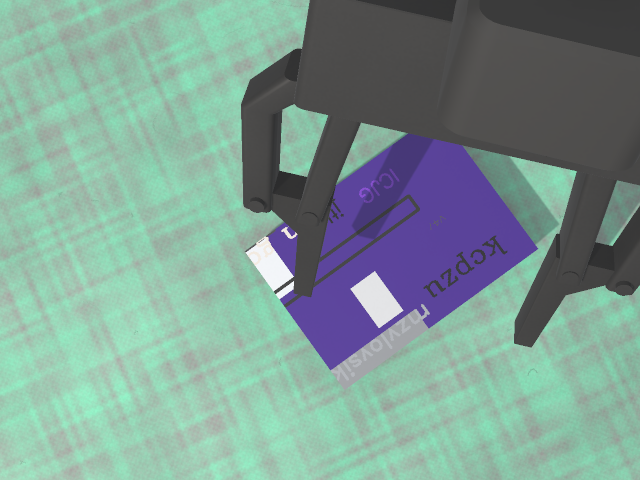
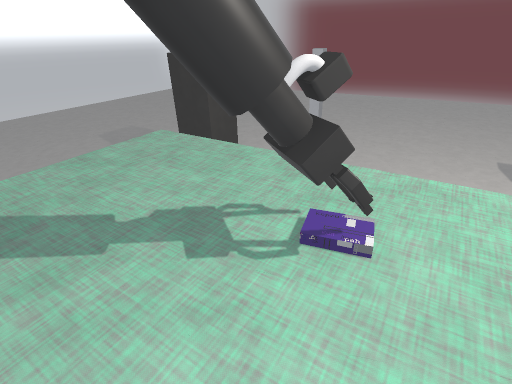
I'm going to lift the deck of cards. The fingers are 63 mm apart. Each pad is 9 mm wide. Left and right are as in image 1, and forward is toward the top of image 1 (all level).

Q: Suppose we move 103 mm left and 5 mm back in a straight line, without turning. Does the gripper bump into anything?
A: No.
